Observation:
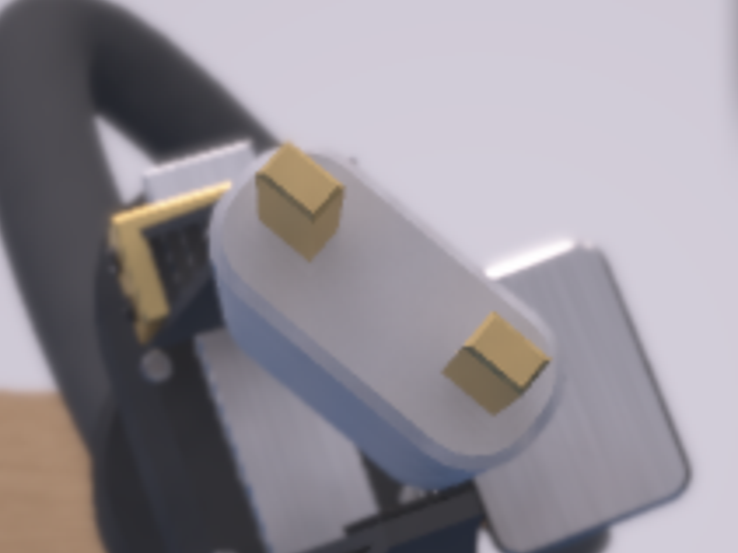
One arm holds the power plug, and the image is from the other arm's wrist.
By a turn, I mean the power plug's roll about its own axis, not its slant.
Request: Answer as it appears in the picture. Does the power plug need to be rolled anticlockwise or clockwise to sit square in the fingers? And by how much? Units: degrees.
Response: Clockwise, 31 degrees
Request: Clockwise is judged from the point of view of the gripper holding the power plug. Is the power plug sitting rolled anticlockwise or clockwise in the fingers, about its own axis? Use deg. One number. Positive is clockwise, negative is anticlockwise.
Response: +31
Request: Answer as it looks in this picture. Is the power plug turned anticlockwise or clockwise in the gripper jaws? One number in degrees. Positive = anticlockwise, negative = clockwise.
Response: +31
